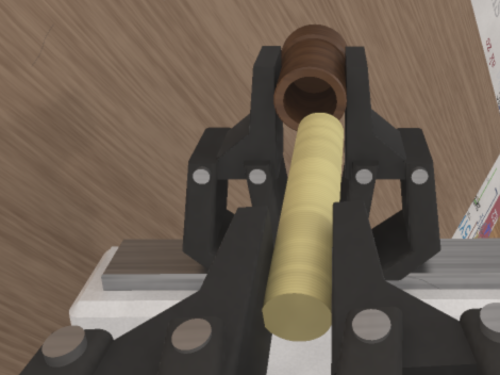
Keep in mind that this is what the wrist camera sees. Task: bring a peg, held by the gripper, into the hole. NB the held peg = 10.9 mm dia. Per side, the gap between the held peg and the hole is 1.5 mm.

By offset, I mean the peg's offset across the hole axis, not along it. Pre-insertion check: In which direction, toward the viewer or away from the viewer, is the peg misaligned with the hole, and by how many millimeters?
Away from the viewer, 2.3 mm
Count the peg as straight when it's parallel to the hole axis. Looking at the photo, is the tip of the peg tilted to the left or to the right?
To the right.
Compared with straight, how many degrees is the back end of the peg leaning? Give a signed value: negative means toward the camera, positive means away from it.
+7°
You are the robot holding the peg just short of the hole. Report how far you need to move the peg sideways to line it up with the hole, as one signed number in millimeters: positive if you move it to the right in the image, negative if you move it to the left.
-3.3 mm
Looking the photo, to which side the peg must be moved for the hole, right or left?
Left
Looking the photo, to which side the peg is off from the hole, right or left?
Right
